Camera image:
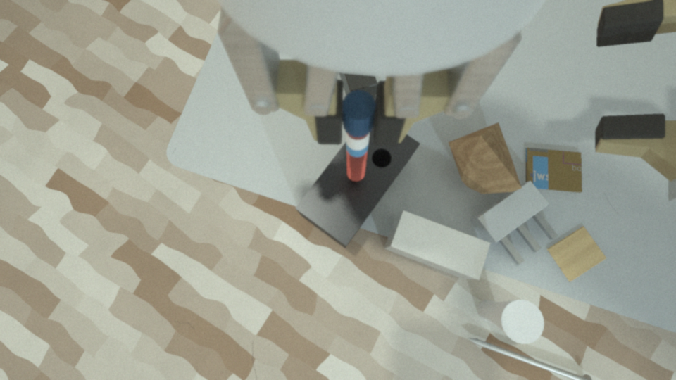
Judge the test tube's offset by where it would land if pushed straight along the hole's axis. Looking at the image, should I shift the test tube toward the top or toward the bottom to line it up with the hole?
Shift it toward the top of the image.
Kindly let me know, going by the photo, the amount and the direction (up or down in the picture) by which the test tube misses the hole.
Down, 10.0 mm
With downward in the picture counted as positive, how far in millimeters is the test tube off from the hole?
+10.0 mm
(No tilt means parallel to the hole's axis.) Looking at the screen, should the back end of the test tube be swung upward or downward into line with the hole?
downward
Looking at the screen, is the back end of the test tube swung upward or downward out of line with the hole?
upward
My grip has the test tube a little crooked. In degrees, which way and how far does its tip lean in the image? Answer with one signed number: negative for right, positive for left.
-2°
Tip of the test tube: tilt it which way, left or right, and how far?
2° to the left
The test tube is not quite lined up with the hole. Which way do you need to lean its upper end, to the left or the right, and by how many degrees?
To the right, 2°
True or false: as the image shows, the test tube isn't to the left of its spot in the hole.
False
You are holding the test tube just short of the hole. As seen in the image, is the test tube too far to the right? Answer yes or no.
No
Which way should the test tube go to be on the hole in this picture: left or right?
right
